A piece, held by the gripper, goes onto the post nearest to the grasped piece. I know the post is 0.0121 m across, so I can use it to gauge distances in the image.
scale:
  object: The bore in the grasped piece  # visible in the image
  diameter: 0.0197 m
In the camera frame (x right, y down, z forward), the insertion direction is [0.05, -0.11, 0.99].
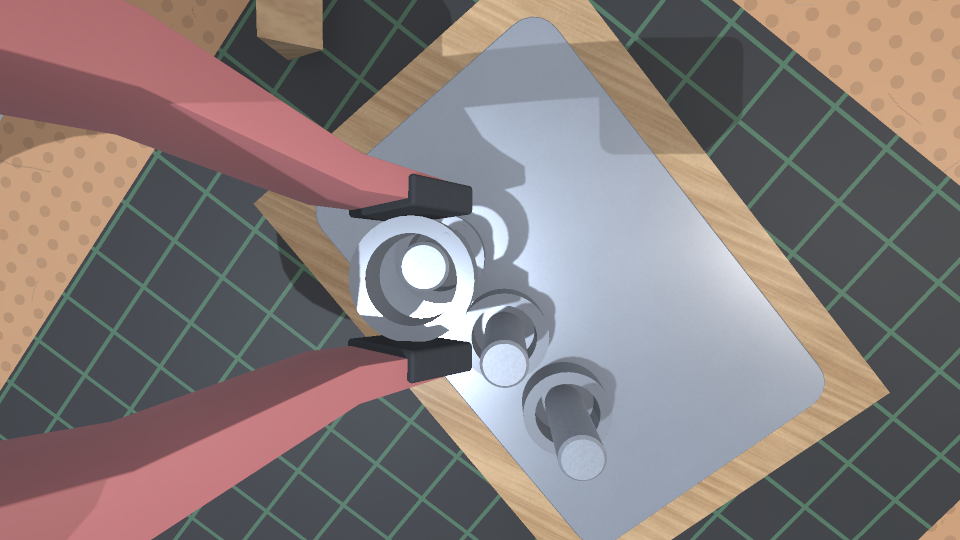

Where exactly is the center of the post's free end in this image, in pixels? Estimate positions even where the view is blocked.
(423, 267)
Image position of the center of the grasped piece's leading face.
(420, 276)
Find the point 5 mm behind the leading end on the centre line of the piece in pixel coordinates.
(415, 278)
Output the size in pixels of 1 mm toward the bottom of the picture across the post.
4.2
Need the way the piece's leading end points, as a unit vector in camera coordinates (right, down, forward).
[0.08, -0.05, 1.00]
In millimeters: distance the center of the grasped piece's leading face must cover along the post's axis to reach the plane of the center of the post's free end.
Can't tell exactly from nearly end-on: probably 0 to 11 mm. A look from the side would settle it.
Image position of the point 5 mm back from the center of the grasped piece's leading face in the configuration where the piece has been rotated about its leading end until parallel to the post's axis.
(416, 279)
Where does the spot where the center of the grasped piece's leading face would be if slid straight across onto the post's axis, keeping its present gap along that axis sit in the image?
(421, 268)
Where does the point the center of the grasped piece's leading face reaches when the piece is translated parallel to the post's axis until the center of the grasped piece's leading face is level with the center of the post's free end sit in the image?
(422, 275)
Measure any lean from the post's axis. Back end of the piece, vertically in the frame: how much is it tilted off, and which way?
3°, up
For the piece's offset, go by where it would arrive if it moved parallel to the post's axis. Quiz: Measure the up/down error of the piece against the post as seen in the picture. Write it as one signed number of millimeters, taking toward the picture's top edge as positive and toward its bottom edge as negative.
-1.9 mm
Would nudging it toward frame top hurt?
No
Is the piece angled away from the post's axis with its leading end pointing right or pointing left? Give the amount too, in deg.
Right, 2°
